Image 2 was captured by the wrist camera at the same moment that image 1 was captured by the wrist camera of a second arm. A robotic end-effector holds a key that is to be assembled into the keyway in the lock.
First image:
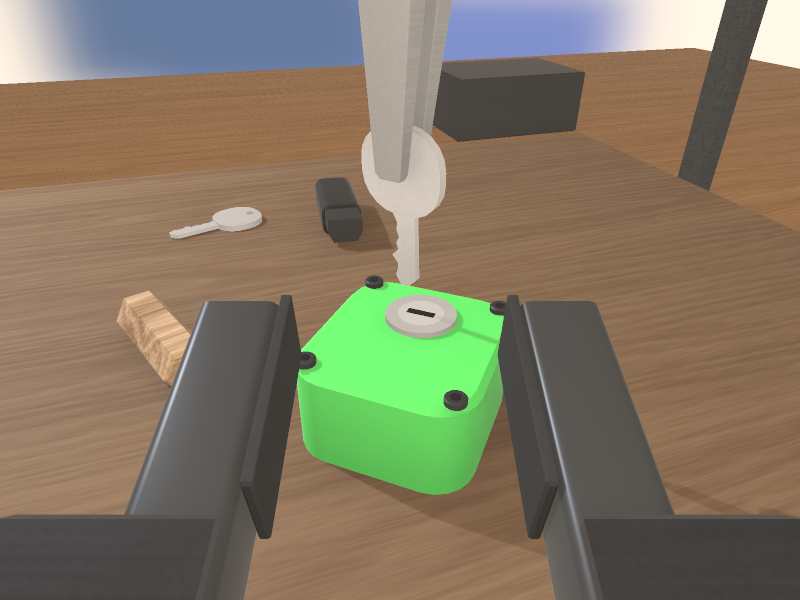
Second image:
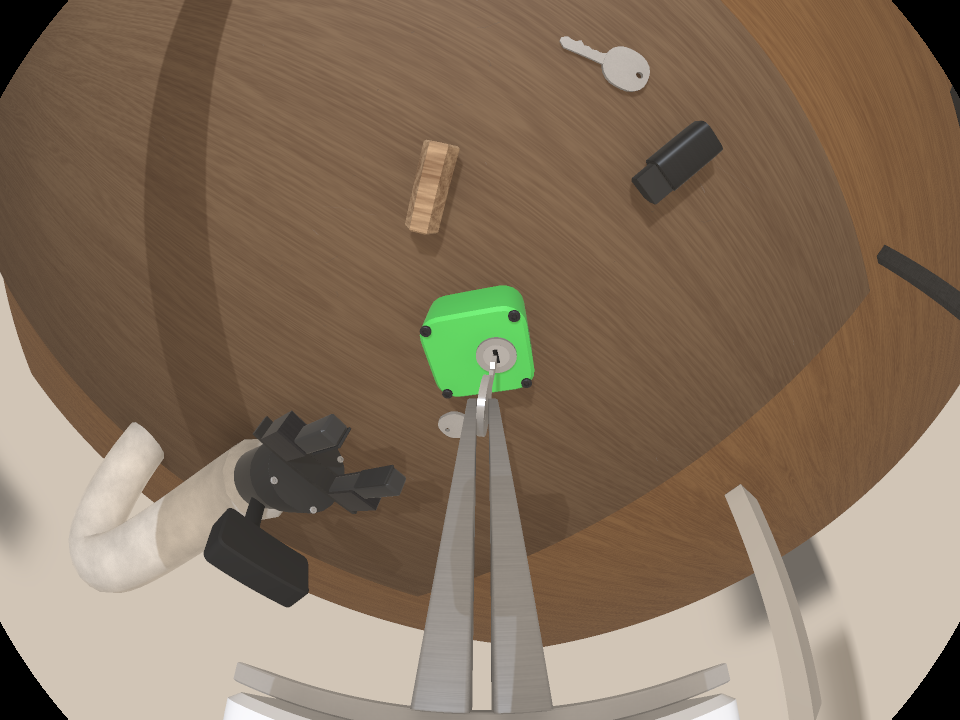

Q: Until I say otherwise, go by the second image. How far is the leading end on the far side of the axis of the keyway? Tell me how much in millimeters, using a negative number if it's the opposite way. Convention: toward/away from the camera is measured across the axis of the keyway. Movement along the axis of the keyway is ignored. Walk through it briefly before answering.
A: The second image: leading end at [495, 357], keyway at [496, 356]
The first image: leading end at [406, 283], keyway at [421, 312]
Let g be the gap along the axis, d the offset away from the second image's camera, and s the offset to the right in the second image
s ≈ -0.6 mm
In the second image it looks 0.5 mm out along the axis: 0.55 g + 0.83 d = 0.5
In the first image it looks 8.6 mm out along the axis: 0.84 g - 0.28 d + 0.46 s = 8.6
Solving: g = 8.8 mm, d = -5.2 mm
Answer: -5.2

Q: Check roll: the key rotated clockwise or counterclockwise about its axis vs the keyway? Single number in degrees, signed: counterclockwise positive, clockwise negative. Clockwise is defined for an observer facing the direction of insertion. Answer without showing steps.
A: -12

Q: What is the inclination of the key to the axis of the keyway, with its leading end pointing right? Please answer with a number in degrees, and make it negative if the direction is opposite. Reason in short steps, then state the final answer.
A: Leading end at [495, 357]
30 mm back along its center line: [486, 396]
If it were straight, that would be at [493, 395]
The difference has a component of 7.0 px left
At about 2.31 px/mm, that's 7.0 / 2.31 = 3.0 mm
Its rear end leans asin(3.0 / 30) = 6° that way, so its leading end points right
Answer: 6
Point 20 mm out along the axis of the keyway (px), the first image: [422, 254]
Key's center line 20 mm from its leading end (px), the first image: [404, 225]
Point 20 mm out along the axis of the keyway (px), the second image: [495, 379]
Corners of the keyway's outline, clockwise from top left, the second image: [492, 350], [497, 349], [500, 362], [495, 363]
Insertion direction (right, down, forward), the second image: [0.06, -0.56, 0.83]
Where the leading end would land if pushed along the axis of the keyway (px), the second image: [495, 348]
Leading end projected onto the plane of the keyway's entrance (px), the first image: [405, 308]

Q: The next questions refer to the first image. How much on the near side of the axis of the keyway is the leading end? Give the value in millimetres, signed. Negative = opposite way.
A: -2.4

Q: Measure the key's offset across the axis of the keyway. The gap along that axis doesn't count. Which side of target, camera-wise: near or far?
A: Far.
